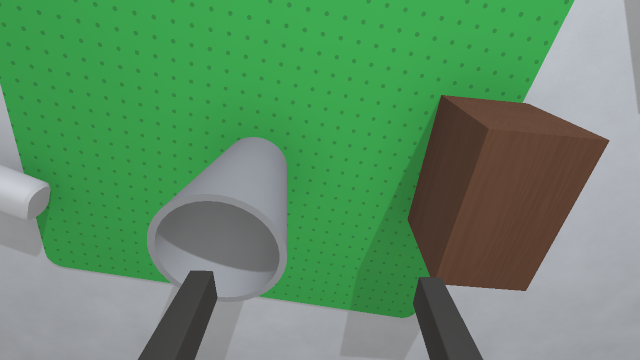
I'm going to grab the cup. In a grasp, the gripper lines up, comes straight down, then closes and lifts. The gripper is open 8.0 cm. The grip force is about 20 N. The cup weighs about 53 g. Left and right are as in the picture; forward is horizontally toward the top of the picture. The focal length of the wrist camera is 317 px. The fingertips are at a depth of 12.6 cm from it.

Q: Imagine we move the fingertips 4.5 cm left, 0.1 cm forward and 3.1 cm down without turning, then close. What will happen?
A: It's held firmly, and lifts cleanly.

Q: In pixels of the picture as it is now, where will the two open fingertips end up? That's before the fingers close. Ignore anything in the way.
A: [141, 234] and [306, 238]

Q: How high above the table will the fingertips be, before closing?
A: 8.5 cm

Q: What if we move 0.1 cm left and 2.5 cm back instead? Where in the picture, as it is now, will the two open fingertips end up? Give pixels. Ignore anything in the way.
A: [221, 326] and [404, 332]

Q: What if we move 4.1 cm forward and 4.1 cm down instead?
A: [228, 149] and [405, 155]

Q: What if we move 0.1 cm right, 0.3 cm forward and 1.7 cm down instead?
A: [227, 251] and [408, 257]
